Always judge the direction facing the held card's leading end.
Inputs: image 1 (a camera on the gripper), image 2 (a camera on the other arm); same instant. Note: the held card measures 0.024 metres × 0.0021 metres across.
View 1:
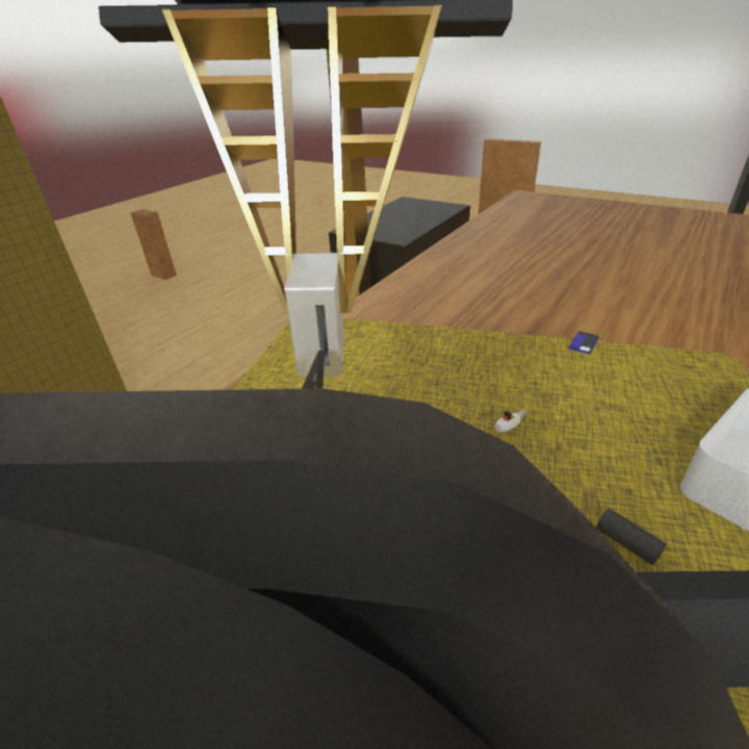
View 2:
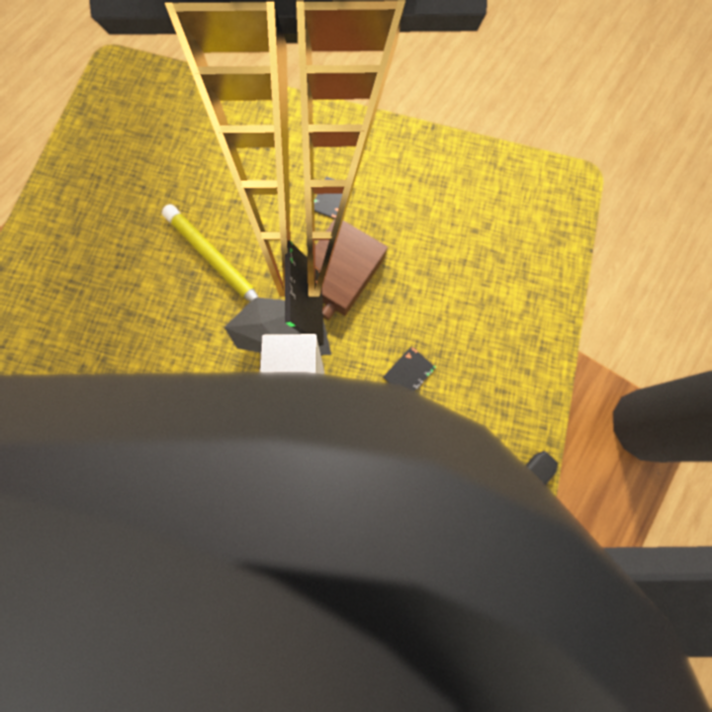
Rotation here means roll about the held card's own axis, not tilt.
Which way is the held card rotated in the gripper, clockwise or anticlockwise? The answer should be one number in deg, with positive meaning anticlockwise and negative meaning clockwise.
24
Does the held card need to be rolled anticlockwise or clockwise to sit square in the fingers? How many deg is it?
24° clockwise
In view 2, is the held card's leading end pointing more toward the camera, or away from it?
Toward
